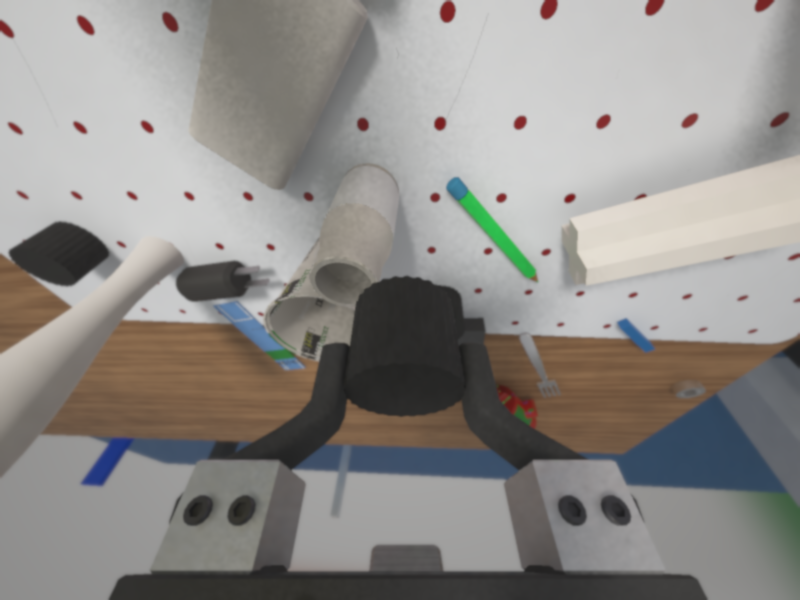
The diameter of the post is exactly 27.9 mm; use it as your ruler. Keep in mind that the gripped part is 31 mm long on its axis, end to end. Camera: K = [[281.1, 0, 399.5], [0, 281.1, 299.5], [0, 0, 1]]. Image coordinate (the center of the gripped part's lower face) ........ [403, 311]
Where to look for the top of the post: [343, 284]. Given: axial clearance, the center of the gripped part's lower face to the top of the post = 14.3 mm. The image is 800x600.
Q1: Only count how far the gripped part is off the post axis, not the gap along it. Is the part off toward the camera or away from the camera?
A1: toward the camera
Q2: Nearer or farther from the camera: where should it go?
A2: farther
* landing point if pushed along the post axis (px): [405, 283]
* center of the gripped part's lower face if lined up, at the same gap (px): [335, 312]
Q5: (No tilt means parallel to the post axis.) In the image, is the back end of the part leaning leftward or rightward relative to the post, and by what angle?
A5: Rightward, 4°
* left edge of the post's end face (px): [310, 278]
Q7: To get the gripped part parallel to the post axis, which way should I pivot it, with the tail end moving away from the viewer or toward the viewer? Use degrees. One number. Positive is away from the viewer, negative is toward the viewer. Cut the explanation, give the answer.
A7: 1
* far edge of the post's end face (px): [342, 306]
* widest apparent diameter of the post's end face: 68 px
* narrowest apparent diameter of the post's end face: 46 px
